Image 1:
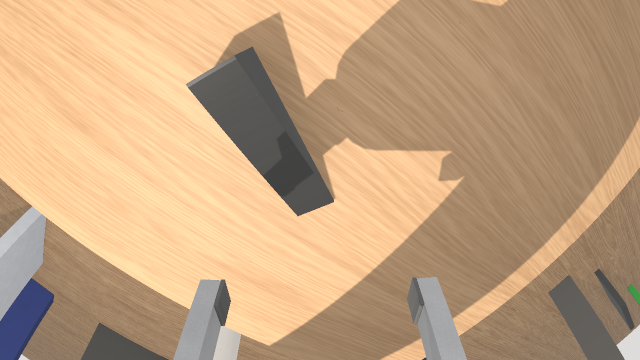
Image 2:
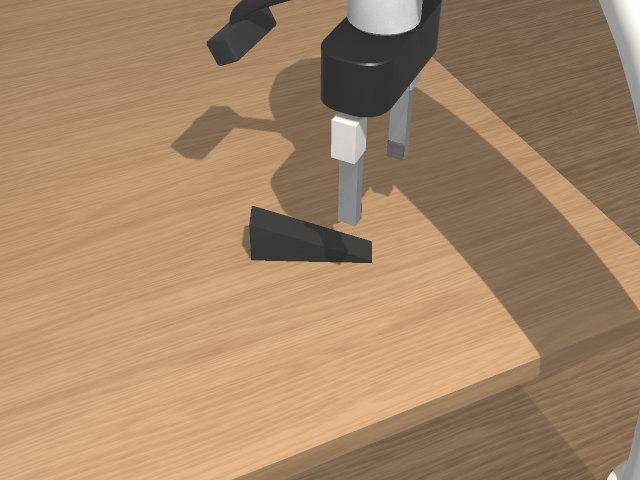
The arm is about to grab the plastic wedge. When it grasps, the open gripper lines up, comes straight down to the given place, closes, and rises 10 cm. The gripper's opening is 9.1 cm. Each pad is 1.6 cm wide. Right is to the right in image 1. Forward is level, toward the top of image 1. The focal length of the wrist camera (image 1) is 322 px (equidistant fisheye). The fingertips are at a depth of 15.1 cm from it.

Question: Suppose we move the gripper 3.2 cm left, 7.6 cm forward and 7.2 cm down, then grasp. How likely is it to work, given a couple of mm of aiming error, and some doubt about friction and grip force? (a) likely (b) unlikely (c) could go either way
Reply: a

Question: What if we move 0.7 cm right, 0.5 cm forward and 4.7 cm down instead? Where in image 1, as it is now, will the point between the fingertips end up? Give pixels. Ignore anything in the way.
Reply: [329, 227]

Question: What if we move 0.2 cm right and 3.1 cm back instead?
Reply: [323, 327]
